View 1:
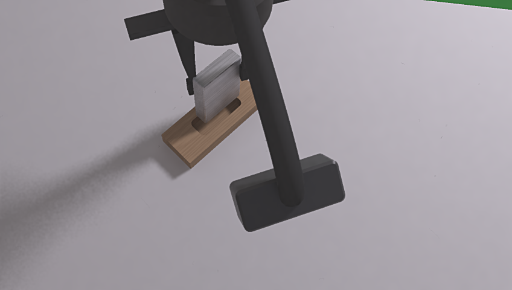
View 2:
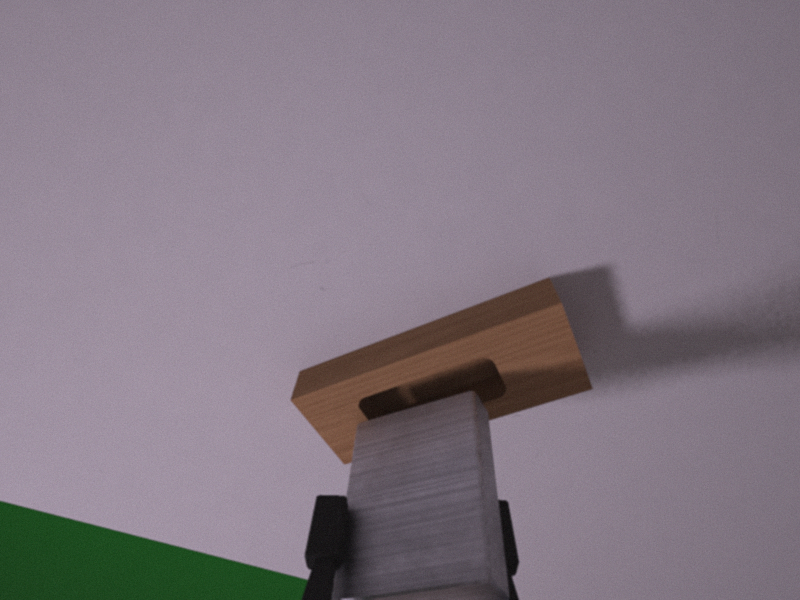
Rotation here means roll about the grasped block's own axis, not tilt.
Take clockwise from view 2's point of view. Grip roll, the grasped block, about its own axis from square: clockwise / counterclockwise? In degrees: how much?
27° counterclockwise

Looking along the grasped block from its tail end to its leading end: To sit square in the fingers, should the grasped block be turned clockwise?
yes

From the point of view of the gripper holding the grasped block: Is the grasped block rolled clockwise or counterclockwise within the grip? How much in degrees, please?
27° counterclockwise

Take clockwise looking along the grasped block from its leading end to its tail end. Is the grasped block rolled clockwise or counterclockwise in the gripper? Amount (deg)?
27° clockwise
